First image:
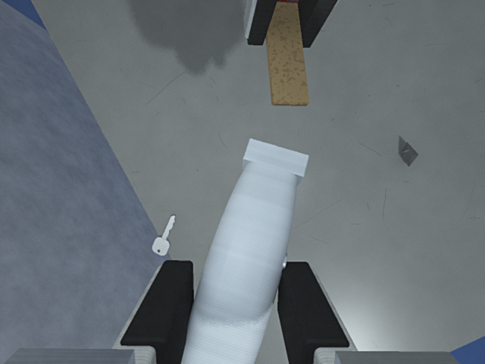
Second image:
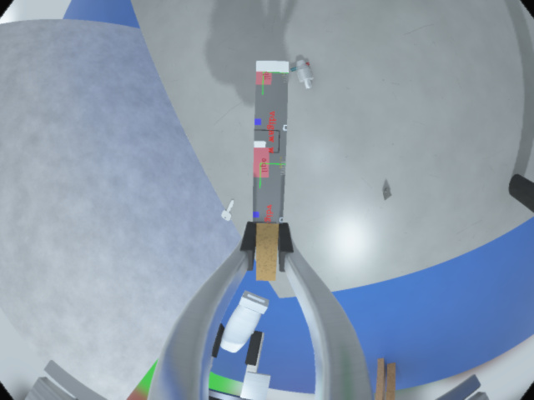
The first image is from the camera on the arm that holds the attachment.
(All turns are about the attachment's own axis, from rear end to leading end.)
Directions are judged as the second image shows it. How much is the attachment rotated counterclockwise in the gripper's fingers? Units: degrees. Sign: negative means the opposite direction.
1
